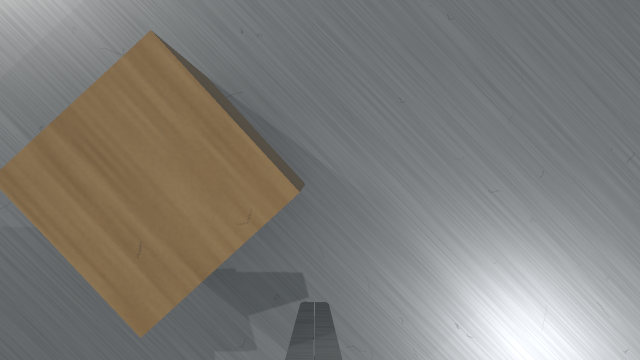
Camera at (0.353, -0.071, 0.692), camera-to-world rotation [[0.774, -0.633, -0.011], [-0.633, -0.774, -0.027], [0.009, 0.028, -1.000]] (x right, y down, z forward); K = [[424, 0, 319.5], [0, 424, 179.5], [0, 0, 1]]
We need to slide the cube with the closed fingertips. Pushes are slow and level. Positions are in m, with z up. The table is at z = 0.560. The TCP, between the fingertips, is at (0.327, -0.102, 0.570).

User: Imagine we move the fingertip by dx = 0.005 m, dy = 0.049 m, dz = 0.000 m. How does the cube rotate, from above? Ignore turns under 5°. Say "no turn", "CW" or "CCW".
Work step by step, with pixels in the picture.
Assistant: The push goes from (314, 308) to (221, 166).
In the picture, it goes mostly up.
The center of mass is at (180, 182). Projected to the push's height, it's at (194, 180).
The push's line passes right of the center of mass.
Pushing up, right of the center of mass, turns it counterclockwise.
Answer: CCW

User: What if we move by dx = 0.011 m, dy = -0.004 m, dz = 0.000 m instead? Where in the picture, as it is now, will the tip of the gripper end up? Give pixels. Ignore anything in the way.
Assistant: (353, 295)

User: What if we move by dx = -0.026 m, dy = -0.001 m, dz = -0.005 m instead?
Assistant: (250, 358)
